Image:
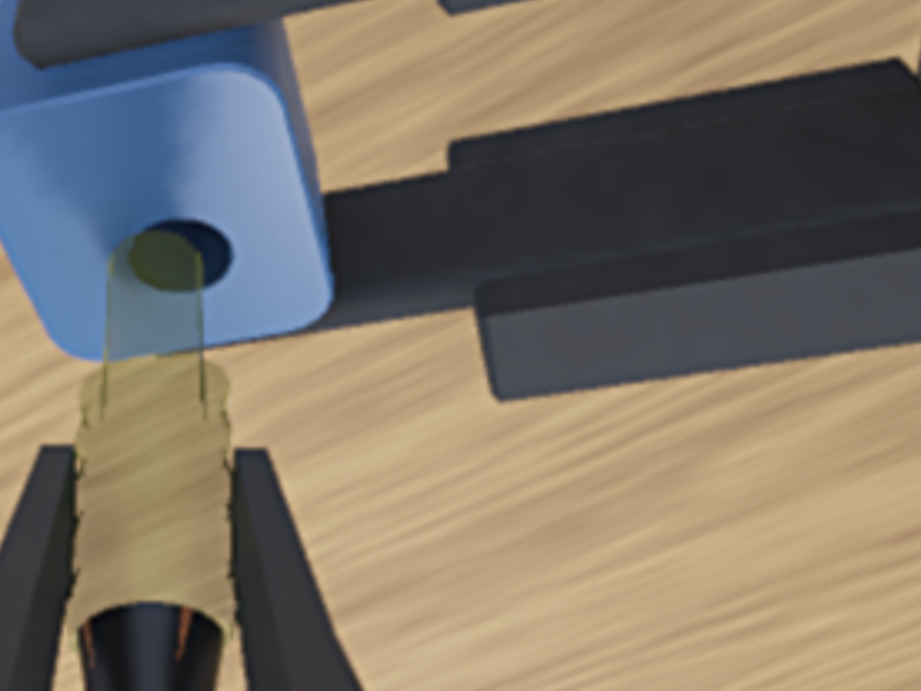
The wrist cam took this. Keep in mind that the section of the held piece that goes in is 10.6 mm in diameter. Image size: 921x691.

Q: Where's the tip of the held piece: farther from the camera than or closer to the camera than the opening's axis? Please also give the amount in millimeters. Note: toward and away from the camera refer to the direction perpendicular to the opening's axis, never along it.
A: farther, 0.7 mm
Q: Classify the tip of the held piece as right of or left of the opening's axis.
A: left
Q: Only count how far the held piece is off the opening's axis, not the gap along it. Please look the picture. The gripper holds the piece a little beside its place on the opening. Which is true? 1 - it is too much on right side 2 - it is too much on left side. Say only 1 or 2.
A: 2
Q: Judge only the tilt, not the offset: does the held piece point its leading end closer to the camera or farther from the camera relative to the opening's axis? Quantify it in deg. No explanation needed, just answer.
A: 0 deg
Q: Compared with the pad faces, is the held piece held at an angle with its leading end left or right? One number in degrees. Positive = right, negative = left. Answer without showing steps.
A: 0
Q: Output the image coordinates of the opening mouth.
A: (181, 257)
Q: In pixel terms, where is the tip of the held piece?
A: (155, 263)
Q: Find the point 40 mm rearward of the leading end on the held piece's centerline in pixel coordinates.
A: (151, 573)
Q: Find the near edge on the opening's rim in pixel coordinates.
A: (182, 219)
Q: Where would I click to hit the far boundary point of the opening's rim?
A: (180, 292)
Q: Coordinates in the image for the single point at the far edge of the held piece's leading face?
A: (155, 293)
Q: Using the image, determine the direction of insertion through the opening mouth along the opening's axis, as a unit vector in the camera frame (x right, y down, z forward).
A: [0.01, -0.71, 0.71]
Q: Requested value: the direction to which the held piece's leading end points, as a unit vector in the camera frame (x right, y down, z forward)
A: [0.00, -0.71, 0.71]
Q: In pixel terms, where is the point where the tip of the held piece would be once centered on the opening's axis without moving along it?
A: (181, 259)
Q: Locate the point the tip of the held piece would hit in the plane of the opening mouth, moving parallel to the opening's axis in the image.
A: (155, 261)
